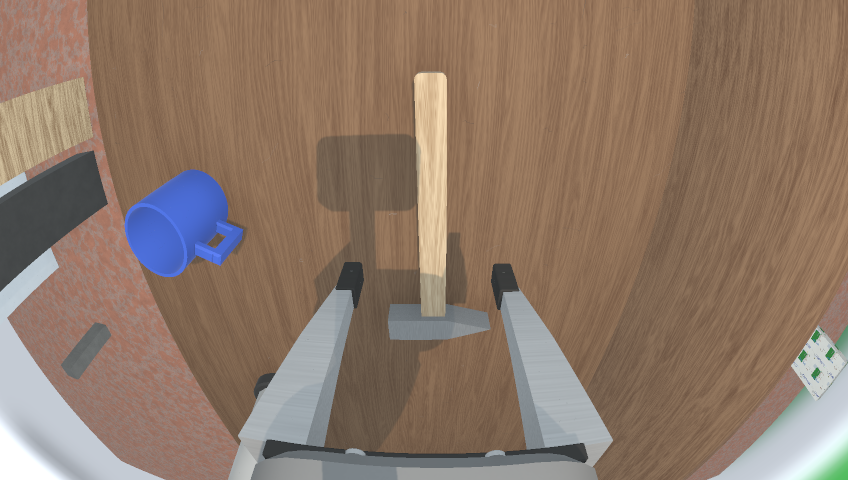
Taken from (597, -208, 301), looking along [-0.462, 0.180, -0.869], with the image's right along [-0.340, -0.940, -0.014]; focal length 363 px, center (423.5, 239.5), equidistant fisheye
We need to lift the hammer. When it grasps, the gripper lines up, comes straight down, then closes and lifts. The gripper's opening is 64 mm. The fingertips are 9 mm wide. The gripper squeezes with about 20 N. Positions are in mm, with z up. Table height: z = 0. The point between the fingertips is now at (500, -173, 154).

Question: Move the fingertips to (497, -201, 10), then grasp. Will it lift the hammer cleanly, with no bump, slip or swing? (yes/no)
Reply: no

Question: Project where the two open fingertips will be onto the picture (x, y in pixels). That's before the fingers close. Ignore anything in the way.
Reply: (423, 168) and (498, 169)

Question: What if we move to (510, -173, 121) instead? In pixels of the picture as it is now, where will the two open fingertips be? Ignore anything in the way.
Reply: (365, 225) and (479, 226)

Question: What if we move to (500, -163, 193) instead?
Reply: (329, 329) and (481, 332)

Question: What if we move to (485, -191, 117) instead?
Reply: (410, 248) and (517, 249)

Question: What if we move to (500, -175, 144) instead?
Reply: (370, 260) and (493, 261)
